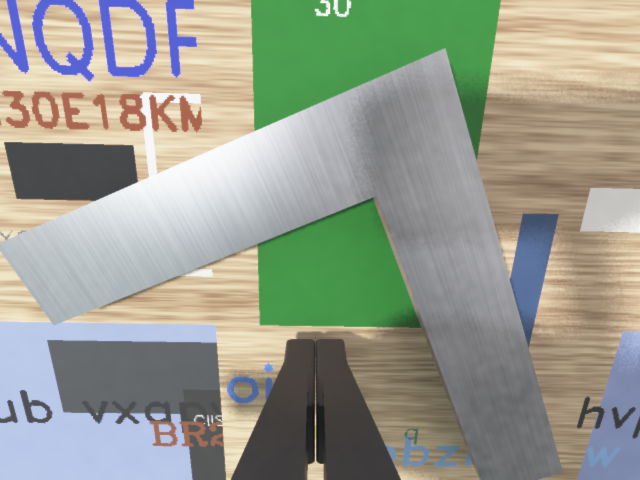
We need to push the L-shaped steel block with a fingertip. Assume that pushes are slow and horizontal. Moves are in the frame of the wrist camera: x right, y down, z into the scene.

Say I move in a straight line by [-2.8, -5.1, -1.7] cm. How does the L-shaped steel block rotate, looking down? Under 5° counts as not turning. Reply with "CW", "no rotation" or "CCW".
CW

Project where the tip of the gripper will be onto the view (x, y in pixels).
[191, 165]

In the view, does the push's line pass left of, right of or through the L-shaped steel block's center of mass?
Left of it
